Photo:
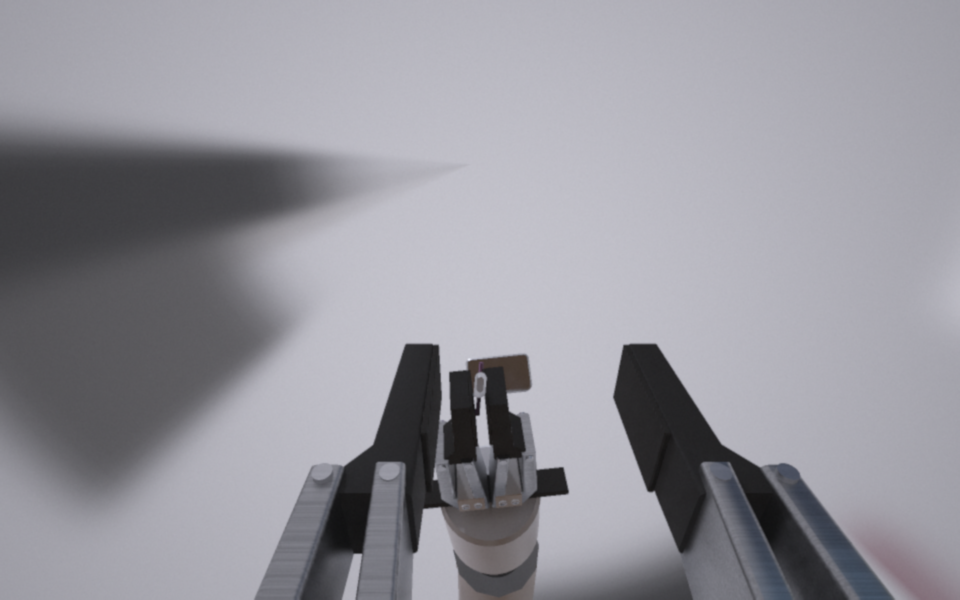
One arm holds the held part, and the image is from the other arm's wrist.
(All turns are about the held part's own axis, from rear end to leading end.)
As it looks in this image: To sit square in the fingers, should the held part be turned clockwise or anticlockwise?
anticlockwise
